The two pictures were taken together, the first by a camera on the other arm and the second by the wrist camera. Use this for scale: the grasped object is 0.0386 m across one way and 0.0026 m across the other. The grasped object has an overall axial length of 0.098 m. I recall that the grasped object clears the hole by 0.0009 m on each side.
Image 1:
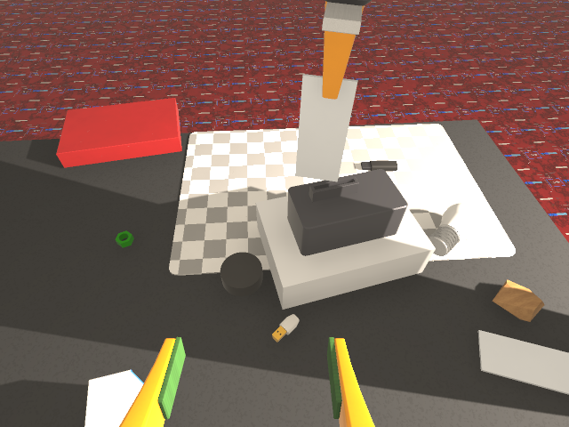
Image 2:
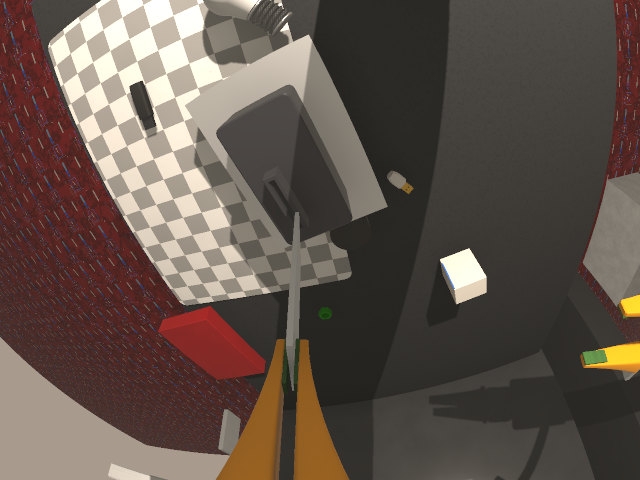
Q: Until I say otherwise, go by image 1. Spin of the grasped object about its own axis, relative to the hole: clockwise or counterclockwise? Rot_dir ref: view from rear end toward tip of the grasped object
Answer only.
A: clockwise
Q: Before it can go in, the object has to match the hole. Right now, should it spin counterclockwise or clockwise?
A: counterclockwise
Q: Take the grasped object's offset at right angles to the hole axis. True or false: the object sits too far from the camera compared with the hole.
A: False
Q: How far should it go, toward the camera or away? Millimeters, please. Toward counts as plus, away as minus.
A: -7.7 mm
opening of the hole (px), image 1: [334, 184]
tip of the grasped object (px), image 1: [316, 178]
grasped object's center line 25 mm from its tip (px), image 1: [319, 157]
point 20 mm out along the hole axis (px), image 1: [337, 168]
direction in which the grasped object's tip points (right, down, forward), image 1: [-0.03, 0.65, 0.76]
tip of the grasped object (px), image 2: [298, 237]
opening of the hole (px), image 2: [286, 205]
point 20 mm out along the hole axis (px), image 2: [284, 221]
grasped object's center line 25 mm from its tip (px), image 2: [296, 261]
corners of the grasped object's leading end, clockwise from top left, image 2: [295, 212], [299, 212], [300, 260], [297, 260]
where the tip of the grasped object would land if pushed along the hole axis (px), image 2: [298, 227]
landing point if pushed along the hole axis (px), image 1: [315, 187]
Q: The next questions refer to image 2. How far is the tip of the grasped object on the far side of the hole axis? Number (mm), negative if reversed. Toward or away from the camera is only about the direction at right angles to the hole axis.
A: 16.4
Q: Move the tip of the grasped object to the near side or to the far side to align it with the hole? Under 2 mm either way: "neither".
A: near side
